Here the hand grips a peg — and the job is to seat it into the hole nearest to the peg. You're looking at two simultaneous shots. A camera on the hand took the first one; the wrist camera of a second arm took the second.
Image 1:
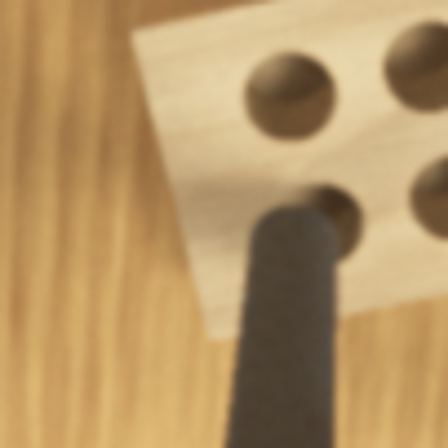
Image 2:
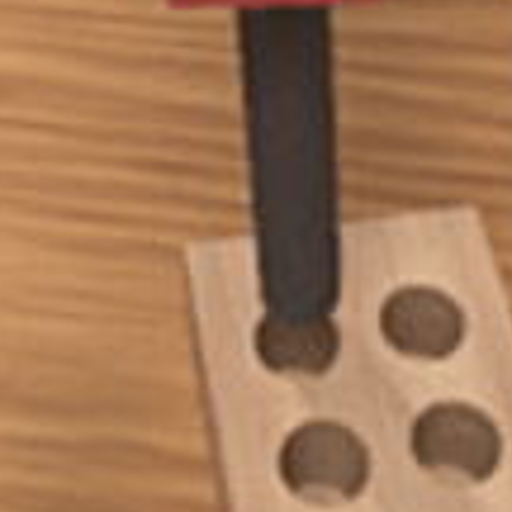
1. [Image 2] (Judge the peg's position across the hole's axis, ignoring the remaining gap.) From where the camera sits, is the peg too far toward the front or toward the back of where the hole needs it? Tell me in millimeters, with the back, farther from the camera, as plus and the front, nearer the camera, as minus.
+3 mm
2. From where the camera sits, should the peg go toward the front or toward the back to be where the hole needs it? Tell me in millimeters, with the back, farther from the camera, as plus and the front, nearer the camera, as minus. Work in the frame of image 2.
-3 mm
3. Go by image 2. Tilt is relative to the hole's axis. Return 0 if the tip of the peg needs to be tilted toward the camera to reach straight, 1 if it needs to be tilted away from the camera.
1
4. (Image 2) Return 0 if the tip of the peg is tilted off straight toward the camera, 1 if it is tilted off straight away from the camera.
0
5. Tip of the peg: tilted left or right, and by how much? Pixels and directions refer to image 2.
Right by 4°
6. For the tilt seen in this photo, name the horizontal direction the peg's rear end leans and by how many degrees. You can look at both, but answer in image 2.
Left, 4°
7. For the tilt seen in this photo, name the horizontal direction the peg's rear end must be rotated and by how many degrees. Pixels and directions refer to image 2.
Right, 4°
